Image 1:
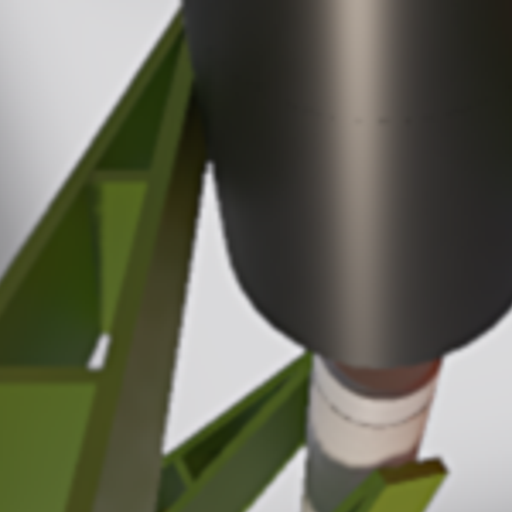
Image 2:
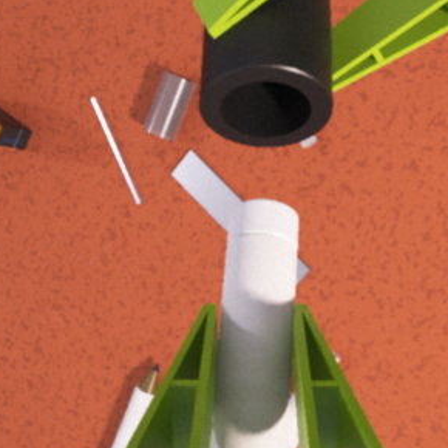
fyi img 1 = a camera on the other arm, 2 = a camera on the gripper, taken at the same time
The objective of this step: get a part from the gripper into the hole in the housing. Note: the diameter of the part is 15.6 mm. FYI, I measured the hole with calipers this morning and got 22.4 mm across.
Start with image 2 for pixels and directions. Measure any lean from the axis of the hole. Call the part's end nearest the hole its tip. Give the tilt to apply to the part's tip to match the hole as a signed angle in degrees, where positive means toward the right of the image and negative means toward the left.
-2.3°

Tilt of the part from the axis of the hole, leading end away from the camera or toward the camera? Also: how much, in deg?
3.5° away

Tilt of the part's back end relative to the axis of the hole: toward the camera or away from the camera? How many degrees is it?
3.5° toward
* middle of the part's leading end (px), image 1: (382, 334)
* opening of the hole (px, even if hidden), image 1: (383, 217)
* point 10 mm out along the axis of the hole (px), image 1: (383, 261)
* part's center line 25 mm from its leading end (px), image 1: (368, 411)
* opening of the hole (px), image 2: (265, 111)
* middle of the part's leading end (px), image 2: (264, 215)
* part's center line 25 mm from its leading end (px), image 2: (257, 315)
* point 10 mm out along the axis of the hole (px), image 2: (265, 145)
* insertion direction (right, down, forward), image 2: [0.03, -0.92, 0.40]
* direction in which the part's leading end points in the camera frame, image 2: [0.07, -0.89, 0.45]
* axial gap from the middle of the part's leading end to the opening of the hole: 29 mm
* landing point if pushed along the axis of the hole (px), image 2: (266, 110)
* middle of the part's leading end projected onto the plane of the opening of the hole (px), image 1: (382, 219)

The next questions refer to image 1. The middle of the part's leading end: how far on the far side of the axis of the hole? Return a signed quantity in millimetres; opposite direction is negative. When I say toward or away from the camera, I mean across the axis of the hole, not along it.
0
